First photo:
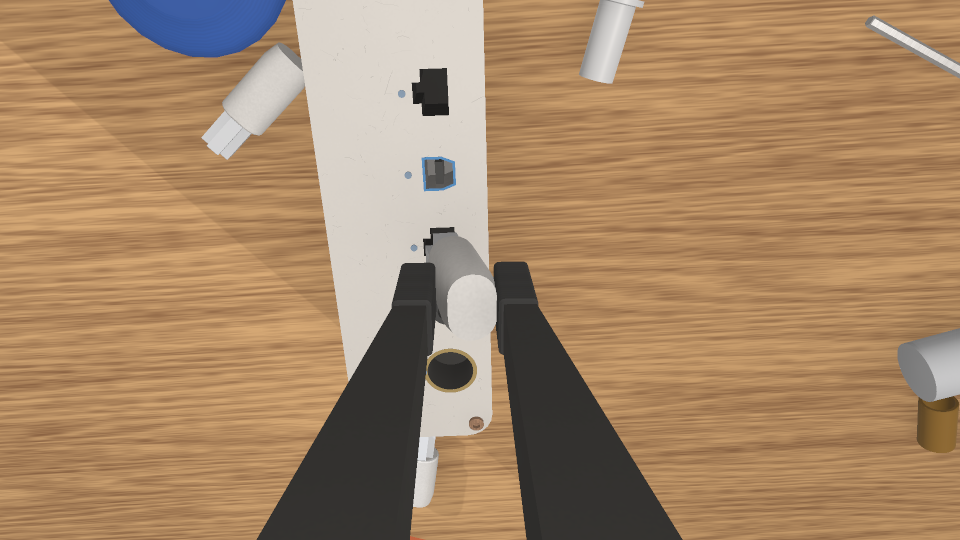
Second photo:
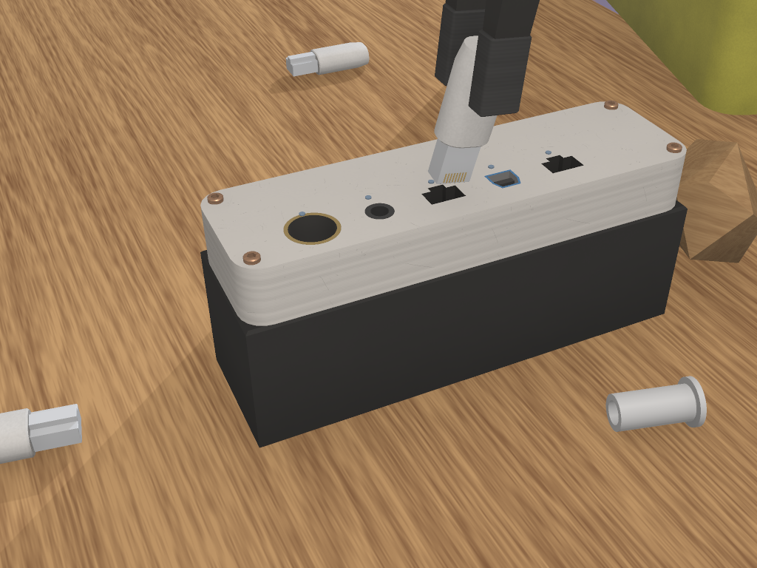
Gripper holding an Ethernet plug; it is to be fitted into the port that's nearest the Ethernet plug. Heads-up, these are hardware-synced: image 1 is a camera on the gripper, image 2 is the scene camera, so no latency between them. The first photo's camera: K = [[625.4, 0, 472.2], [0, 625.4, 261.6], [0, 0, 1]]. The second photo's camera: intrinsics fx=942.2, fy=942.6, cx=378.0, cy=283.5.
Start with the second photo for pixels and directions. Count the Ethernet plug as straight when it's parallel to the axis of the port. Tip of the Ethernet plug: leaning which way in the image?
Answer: Left
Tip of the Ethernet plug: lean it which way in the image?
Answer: Right
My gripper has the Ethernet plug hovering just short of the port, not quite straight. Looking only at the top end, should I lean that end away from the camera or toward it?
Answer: Away from the camera.
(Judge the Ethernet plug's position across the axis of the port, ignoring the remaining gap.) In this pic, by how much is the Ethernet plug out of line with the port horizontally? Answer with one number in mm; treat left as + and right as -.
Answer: -1 mm
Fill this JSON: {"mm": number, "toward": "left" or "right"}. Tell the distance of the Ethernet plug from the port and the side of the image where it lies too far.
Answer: {"mm": 1, "toward": "right"}
